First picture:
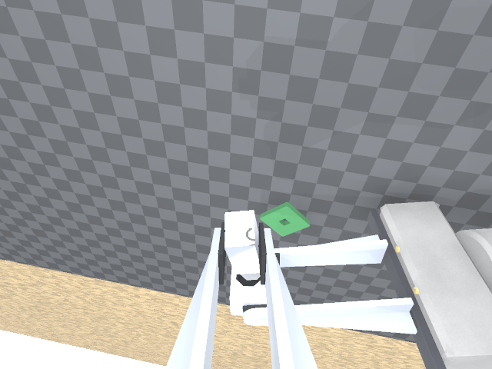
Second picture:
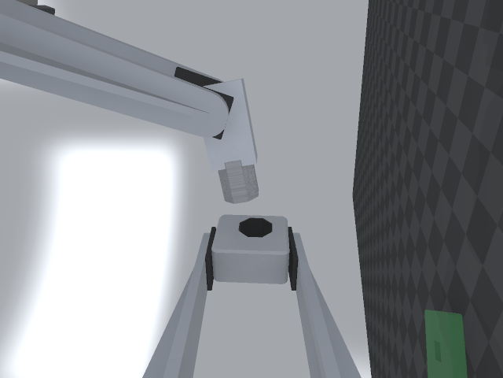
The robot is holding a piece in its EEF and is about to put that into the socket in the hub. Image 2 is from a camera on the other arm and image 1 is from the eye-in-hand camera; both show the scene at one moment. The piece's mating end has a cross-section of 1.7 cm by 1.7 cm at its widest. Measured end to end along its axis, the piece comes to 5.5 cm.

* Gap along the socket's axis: 19.4 mm
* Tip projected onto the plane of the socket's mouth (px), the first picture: (251, 283)
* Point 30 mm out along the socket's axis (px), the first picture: (249, 250)
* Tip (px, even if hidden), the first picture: (251, 268)

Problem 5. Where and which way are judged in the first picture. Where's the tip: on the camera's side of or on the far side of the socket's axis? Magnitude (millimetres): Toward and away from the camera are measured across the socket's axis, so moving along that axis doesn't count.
6.7 mm to the camera's side
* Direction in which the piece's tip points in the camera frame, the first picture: [0.14, 0.59, 0.80]
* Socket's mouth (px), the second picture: (255, 227)
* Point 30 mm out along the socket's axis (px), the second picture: (255, 176)
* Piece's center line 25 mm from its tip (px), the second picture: (232, 148)
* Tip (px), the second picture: (242, 196)

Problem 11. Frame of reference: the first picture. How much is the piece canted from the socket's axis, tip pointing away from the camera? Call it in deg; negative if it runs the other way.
11

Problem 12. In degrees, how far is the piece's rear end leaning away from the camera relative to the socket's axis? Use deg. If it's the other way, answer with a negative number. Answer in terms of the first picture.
-11
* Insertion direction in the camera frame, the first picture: [-0.01, 0.73, 0.68]
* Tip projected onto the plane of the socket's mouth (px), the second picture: (242, 228)

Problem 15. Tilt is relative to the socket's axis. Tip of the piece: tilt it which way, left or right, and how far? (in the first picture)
8° to the left

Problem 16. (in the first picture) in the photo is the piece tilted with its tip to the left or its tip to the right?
right
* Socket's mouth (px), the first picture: (248, 275)
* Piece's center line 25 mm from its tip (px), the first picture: (246, 252)

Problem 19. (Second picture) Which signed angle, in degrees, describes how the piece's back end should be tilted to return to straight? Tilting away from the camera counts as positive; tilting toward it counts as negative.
-9°
